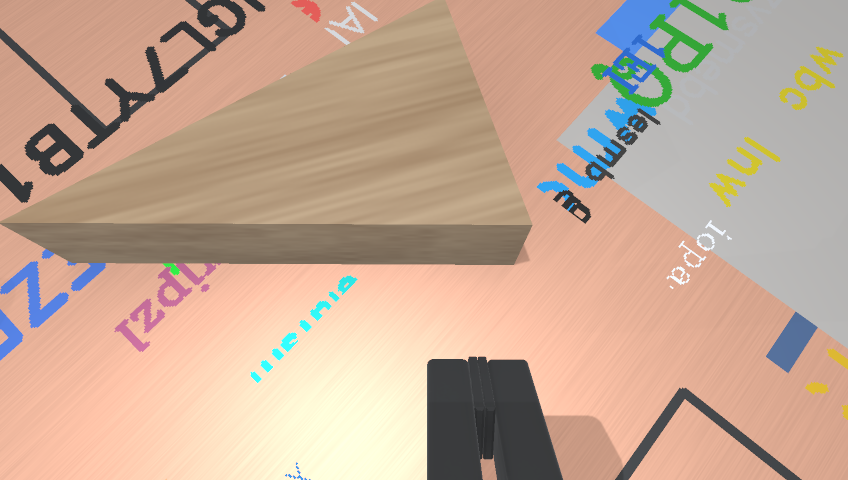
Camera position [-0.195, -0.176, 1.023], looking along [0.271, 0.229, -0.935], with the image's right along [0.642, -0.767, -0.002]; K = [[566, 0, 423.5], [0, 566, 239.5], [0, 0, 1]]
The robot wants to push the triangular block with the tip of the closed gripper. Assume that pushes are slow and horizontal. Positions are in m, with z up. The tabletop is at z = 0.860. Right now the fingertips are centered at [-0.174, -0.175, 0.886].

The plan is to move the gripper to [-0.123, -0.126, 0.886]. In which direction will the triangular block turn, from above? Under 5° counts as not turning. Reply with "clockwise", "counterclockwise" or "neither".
counterclockwise

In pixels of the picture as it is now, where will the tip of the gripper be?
[450, 120]

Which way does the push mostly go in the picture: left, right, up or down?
up

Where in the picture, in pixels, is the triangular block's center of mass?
[339, 167]

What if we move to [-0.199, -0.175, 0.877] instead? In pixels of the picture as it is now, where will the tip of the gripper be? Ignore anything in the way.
[409, 465]

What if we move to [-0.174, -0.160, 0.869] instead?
[428, 351]
